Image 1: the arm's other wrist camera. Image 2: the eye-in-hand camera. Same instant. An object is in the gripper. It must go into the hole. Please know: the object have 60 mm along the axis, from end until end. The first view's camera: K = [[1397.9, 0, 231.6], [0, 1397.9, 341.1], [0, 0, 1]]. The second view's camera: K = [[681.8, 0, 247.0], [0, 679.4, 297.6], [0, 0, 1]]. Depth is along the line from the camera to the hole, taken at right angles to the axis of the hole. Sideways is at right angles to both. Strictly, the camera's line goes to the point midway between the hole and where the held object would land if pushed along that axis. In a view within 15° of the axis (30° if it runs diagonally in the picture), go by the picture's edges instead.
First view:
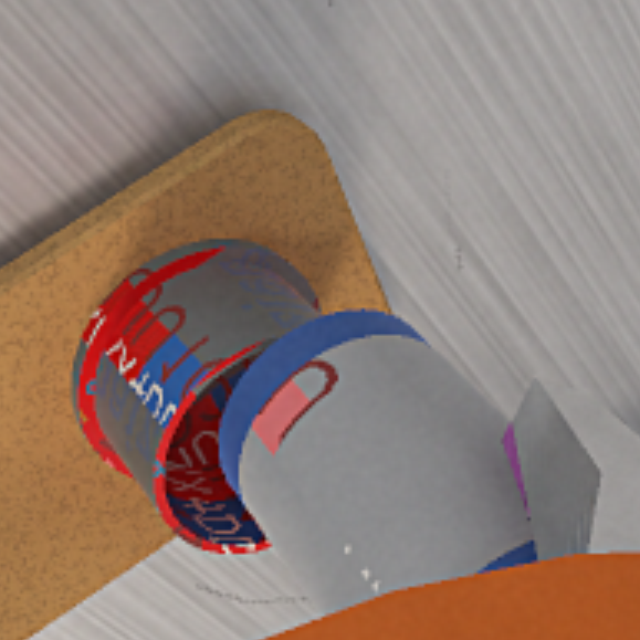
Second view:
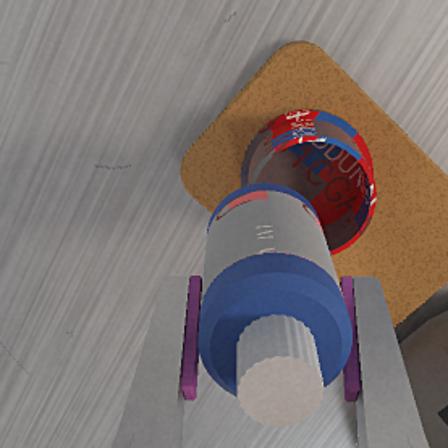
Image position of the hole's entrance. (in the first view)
(272, 447)
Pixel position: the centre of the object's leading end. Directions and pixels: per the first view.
(320, 404)
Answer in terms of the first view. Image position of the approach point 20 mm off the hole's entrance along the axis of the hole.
(361, 549)
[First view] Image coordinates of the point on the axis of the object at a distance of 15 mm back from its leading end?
(390, 487)
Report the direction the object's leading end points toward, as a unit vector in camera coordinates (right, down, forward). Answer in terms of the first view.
[-0.41, -0.50, 0.76]
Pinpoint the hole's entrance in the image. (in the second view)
(311, 200)
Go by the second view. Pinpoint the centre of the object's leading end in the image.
(263, 234)
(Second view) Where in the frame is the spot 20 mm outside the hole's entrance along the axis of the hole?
(318, 230)
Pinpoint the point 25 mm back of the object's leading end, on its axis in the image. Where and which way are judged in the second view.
(269, 284)
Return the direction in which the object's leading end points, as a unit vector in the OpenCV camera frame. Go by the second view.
[-0.02, -0.47, 0.88]
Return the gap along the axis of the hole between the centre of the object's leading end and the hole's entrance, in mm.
9.9 mm
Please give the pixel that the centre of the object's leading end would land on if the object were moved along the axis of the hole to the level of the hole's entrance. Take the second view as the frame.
(263, 219)
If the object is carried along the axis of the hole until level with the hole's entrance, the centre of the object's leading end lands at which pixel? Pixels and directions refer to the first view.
(276, 358)
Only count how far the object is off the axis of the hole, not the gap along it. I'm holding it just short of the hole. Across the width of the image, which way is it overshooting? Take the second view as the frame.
To the left.
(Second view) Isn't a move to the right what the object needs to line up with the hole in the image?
Yes
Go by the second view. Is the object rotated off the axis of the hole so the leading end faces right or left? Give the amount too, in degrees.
Left, 2°
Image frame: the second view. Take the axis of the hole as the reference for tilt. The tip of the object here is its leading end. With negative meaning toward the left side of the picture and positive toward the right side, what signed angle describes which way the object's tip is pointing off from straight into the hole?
-2°
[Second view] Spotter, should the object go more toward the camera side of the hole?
Yes
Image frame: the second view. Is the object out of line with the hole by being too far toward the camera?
No
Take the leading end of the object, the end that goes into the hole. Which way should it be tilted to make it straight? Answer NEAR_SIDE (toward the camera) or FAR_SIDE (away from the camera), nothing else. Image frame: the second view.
FAR_SIDE
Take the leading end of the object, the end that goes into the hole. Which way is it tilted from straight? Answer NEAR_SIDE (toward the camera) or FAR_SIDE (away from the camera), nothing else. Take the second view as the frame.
NEAR_SIDE
